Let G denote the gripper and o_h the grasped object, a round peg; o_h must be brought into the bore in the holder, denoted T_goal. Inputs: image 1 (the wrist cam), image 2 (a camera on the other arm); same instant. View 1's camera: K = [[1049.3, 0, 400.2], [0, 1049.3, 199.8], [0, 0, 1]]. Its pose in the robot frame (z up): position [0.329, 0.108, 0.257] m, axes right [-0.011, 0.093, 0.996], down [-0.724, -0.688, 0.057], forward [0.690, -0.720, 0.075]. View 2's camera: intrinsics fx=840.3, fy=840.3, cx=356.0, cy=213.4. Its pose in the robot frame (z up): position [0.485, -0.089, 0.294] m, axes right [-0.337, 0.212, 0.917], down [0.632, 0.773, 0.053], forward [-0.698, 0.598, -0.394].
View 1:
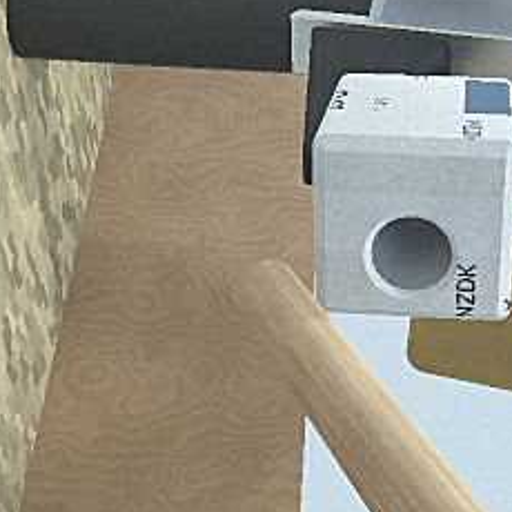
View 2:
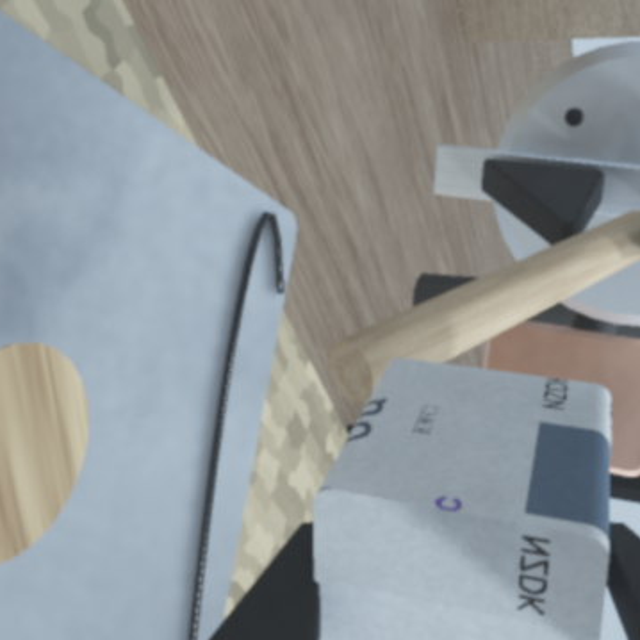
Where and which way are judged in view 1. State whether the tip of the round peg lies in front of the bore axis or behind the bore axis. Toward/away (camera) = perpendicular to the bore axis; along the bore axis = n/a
Behind

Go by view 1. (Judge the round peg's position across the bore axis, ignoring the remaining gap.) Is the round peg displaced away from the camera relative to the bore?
Yes

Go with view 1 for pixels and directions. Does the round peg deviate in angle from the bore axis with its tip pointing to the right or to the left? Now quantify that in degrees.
Left, 29.2 degrees

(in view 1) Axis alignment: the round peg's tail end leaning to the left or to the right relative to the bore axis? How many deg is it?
Right, 29.2 degrees
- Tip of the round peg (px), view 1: (264, 289)
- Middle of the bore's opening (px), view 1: (411, 257)
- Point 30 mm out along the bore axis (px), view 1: (394, 377)
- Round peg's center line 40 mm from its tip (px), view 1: (389, 460)
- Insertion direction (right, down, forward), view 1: [0.07, -0.39, 0.92]
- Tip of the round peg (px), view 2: (349, 372)
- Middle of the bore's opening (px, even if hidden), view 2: (492, 435)
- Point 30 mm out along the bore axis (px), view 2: (517, 337)
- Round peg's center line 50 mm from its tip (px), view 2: (558, 271)
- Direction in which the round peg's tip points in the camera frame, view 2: [-0.72, 0.23, -0.65]
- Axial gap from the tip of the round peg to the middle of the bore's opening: 2 mm
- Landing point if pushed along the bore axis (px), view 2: (344, 380)
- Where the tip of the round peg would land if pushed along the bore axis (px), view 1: (267, 281)
